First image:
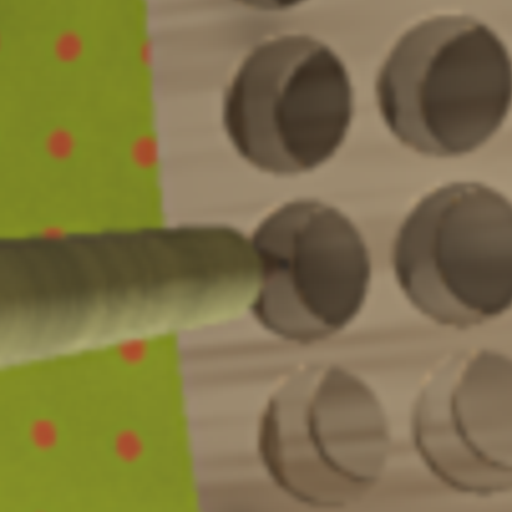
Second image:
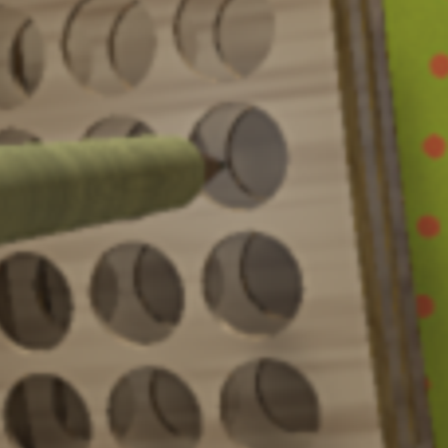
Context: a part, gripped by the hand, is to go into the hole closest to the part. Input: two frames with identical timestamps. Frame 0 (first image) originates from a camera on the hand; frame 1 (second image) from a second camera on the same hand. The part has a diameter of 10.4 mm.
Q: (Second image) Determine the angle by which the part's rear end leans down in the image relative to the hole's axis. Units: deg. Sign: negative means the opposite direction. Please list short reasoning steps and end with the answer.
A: Leading end at (223, 165)
50 mm back along its center line: (83, 184)
If it were straight, that would be at (84, 186)
The difference has a component of 2.4 px up in the image
At about 8.42 px/mm, that's 2.4 / 8.42 = 0.3 mm
Its rear end leans asin(0.3 / 50) = 0° that way
Answer: 0

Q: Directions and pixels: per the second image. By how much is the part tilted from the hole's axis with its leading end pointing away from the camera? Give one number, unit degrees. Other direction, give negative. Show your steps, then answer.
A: Leading end at (223, 165)
50 mm back along its center line: (83, 184)
If it were straight, that would be at (84, 186)
The difference has a component of 0.5 px farther from the camera
At about 7.34 px/mm, that's 0.5 / 7.34 = 0.1 mm
Its rear end leans asin(0.1 / 50) = 0° that way
Answer: 0
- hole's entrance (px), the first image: (303, 270)
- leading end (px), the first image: (285, 263)
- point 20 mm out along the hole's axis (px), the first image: (243, 278)
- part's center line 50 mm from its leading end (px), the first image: (105, 288)
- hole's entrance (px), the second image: (236, 156)
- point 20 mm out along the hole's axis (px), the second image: (191, 163)
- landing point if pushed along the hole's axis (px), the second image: (236, 163)
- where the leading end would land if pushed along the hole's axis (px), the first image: (302, 261)
